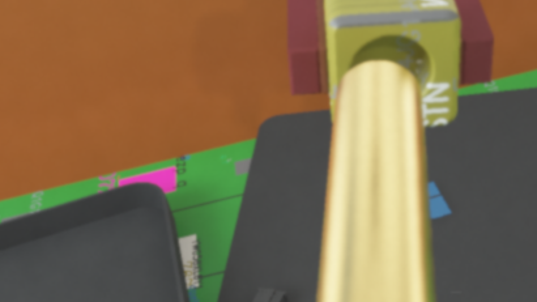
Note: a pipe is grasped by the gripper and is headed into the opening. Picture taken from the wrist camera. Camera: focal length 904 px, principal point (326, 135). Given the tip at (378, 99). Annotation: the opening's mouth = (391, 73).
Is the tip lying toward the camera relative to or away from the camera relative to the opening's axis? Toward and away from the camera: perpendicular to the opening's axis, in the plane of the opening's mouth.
Toward

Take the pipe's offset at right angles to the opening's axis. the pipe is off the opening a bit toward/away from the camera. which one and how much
toward, 2.2 mm

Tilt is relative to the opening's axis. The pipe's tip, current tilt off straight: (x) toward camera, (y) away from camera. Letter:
y

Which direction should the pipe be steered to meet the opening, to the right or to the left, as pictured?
It should be steered to the right.

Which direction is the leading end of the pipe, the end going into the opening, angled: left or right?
right

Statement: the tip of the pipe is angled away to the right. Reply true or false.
true

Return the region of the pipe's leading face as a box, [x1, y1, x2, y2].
[335, 61, 422, 136]

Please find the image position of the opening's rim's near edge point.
(385, 37)

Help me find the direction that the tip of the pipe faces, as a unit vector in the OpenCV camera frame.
[0.05, -0.53, 0.85]

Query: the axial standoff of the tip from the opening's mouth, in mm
12.6 mm

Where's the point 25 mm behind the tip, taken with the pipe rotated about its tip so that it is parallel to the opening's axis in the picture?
(390, 176)

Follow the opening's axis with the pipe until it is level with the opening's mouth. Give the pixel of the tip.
(373, 67)

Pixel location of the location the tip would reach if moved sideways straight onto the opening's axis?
(397, 105)
